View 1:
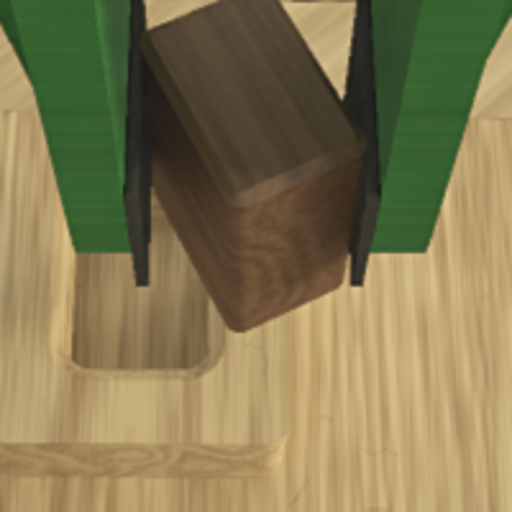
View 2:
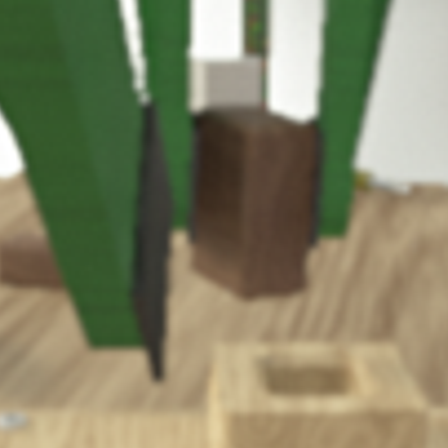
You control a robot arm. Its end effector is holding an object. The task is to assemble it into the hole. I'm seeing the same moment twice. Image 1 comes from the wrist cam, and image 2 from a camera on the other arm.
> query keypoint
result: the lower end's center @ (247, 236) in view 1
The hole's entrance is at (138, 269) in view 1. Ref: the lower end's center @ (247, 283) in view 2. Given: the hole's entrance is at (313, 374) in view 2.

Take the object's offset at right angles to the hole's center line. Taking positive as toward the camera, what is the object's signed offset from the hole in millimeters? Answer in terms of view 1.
+2.0 mm
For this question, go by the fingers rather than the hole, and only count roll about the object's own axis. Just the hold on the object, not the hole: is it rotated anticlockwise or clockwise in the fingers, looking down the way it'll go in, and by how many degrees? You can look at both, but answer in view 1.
Anticlockwise, 27°
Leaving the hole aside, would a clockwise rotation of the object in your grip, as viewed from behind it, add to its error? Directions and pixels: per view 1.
No
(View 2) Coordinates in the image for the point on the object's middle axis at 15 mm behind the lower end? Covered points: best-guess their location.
(251, 193)
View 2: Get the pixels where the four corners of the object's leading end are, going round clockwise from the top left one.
(193, 272), (249, 266), (302, 294), (243, 302)
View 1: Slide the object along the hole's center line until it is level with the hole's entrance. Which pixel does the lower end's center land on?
(241, 289)
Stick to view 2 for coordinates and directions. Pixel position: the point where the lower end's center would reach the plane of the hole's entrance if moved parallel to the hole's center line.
(245, 370)
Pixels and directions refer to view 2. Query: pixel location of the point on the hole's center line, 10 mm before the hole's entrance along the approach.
(315, 315)
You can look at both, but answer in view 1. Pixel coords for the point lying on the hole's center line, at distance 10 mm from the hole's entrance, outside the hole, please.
(136, 234)
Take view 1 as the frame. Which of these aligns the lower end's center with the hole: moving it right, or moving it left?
Left
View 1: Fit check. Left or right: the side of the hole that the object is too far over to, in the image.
Right
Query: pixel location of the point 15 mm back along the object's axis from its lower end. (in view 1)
(249, 162)
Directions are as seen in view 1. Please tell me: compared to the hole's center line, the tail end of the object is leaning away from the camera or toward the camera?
Away
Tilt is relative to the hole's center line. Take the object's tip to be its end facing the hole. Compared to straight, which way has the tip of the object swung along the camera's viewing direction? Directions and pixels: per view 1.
Toward the camera
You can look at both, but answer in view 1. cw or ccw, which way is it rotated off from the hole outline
ccw
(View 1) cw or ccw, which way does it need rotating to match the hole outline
cw
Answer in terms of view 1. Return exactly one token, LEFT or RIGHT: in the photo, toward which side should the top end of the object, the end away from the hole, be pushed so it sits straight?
RIGHT
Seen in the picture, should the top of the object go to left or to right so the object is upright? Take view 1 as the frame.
right
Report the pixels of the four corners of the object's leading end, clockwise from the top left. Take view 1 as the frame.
(161, 191), (256, 149), (335, 283), (237, 329)
